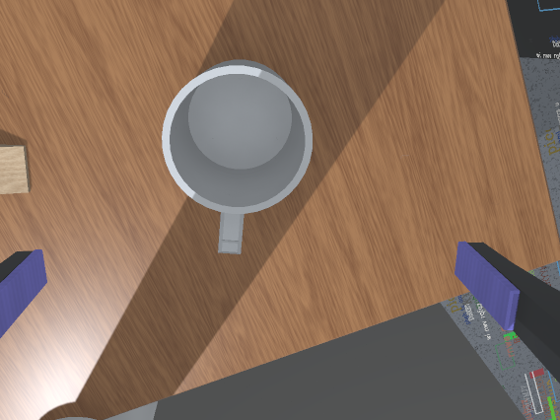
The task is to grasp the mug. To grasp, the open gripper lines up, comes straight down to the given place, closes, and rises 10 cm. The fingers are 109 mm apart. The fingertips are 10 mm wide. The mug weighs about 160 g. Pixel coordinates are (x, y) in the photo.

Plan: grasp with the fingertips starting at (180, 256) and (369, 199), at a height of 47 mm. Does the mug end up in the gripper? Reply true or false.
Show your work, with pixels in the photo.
Way in: clear.
The fingers overlap it by 16 mm from their tips.
Width at the pads: 12 mm
Once gripped, the pads press on it head-on.
Weight: about 160 g
Center of mass: (238, 138), 53 mm horizontally from the middle of where it's gripped
The pads can hold that.
Answer: true
